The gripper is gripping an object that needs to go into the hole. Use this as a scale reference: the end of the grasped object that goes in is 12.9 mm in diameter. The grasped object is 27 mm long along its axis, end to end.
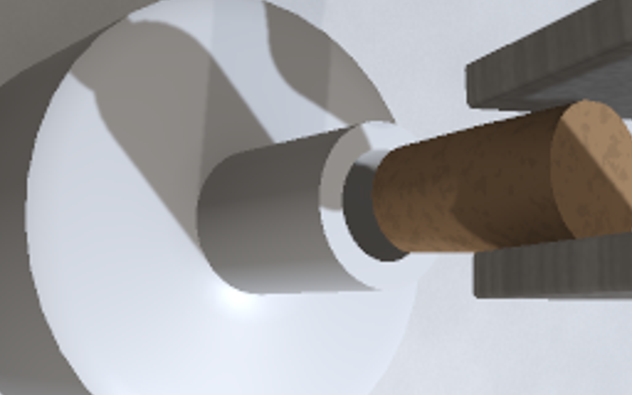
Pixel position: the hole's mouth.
[386, 205]

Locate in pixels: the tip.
[413, 199]

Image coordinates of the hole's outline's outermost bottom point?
[393, 261]

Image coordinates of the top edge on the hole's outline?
[377, 149]

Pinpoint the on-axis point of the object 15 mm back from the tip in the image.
[510, 186]

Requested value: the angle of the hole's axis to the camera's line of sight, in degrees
40°

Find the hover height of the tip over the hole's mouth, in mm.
8.9 mm

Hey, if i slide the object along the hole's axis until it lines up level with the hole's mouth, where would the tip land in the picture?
[362, 206]

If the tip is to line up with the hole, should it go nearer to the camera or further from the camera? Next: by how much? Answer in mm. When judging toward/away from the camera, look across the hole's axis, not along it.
further, 3.5 mm
